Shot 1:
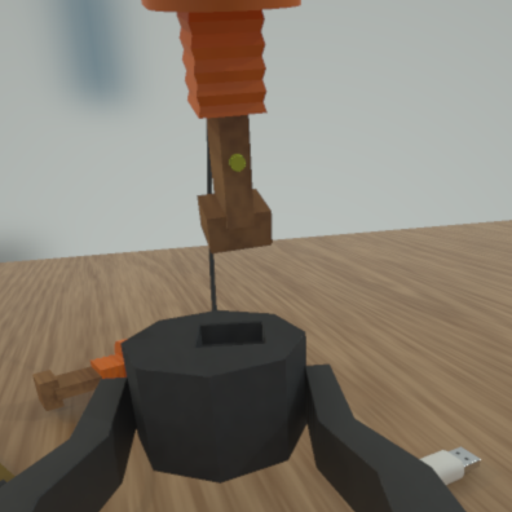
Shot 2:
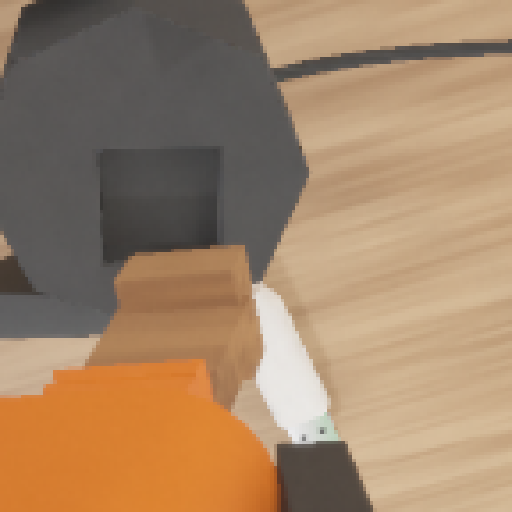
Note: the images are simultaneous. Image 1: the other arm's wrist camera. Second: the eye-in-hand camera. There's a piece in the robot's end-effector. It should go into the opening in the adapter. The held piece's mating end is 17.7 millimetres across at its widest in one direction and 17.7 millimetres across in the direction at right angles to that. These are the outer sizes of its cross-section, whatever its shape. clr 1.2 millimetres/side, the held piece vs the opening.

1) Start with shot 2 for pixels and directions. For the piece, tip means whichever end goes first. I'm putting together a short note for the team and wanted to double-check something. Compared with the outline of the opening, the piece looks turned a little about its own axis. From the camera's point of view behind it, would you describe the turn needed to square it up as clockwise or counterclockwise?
Clockwise

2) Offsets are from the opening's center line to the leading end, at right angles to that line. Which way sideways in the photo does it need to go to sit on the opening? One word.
left

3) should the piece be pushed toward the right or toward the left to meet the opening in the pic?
toward the left

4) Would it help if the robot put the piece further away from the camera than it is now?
No

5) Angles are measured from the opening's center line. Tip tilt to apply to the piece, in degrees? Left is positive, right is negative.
+16°

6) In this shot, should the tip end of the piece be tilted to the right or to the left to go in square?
It should be tilted to the left.
